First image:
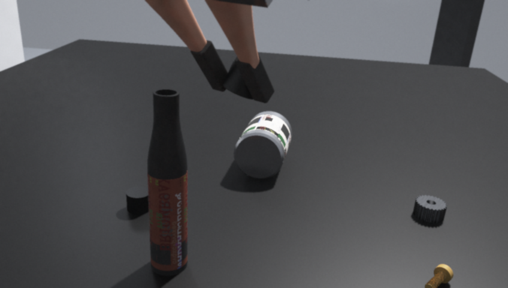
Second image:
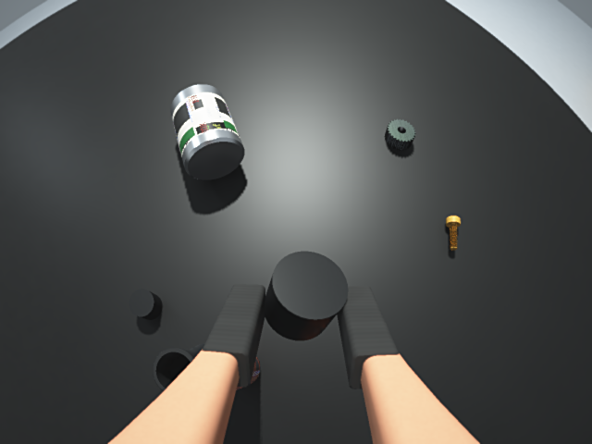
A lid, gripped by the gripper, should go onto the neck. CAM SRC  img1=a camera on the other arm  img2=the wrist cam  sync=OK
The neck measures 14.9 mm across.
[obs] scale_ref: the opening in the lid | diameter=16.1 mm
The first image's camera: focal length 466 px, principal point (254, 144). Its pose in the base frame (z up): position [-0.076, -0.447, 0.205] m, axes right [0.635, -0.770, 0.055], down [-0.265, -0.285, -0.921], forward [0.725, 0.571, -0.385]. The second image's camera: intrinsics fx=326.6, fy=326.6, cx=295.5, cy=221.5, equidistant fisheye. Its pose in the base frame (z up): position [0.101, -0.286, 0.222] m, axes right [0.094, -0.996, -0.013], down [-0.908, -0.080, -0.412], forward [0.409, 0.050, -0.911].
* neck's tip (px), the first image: (166, 92)
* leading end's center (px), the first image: (238, 92)
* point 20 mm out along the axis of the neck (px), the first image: (165, 57)
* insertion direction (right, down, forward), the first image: [-0.06, 0.92, 0.39]
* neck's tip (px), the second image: (174, 371)
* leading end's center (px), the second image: (297, 309)
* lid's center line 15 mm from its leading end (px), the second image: (311, 283)
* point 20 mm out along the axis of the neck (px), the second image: (144, 372)
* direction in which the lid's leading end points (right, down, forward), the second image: [-0.23, 0.64, 0.74]
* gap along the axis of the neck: 4 mm
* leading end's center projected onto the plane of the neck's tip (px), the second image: (297, 311)
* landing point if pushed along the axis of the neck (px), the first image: (238, 98)
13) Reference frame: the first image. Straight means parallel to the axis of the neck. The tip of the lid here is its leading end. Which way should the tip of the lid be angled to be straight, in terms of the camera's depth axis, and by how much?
Away from the camera, 4°
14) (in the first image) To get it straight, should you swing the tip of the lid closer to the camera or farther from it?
farther
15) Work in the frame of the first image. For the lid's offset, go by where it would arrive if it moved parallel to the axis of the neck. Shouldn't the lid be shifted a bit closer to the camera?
No
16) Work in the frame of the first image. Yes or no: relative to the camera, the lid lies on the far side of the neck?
No
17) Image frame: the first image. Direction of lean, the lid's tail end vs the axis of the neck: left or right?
right
